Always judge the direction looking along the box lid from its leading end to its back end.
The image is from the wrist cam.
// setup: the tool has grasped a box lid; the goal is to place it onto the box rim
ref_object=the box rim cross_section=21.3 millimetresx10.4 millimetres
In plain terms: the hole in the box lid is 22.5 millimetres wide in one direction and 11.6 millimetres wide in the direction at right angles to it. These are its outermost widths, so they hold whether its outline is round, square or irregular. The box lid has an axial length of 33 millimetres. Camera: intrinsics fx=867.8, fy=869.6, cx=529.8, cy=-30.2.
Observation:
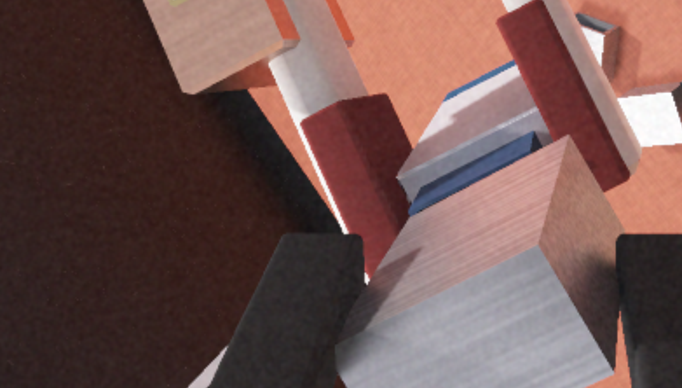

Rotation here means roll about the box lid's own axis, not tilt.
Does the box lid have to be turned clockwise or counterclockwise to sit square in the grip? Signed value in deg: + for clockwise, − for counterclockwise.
-30.5

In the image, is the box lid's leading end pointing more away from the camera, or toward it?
away
